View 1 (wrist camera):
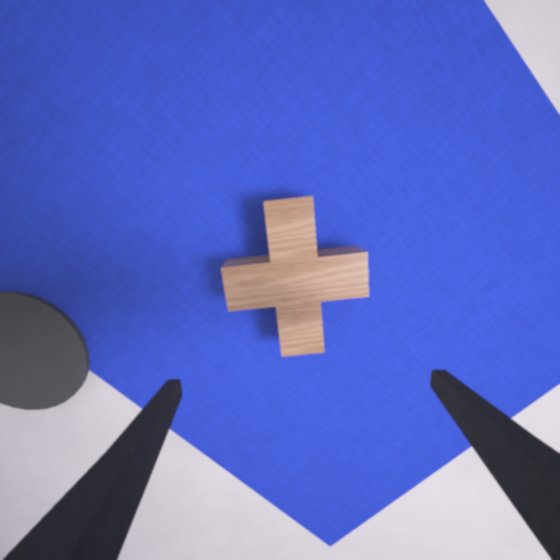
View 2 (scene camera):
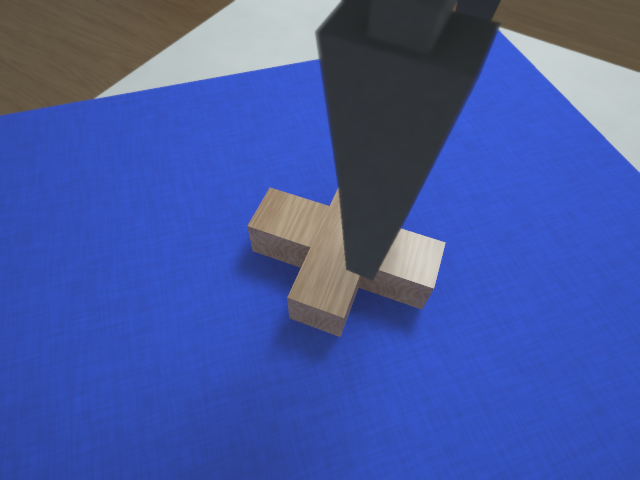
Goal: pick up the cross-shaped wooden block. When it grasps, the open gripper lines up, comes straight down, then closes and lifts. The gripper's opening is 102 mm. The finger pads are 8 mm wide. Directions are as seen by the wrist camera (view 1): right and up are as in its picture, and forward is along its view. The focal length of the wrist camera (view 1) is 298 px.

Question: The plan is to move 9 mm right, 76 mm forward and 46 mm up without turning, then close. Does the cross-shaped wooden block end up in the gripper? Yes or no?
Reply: No

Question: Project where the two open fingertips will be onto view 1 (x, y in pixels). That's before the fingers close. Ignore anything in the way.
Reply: (232, 275) and (385, 270)
